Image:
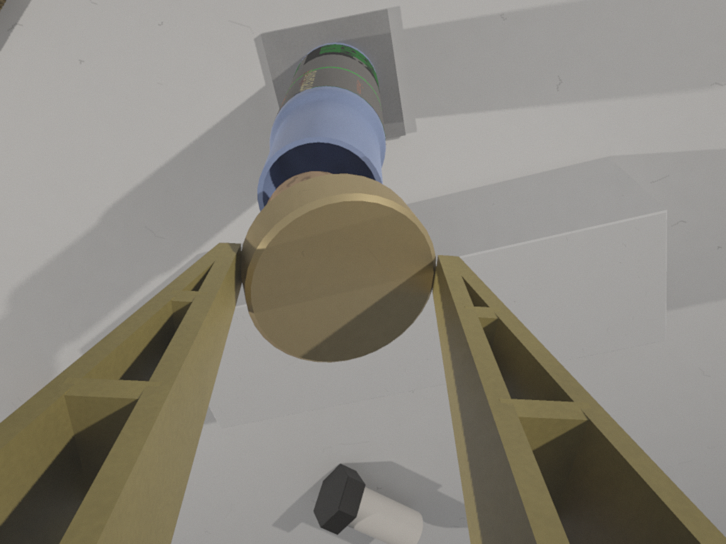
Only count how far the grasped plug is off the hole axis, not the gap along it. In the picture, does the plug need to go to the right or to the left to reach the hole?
It needs to go to the right.

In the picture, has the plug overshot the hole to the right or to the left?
It has overshot to the left.

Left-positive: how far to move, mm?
-1.0 mm

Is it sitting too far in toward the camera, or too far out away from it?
Too far out away from it

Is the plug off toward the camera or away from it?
away

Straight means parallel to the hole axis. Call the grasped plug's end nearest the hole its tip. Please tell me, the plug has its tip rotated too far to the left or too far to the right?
Too far to the left.

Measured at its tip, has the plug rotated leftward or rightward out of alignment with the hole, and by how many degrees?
Leftward, 15°
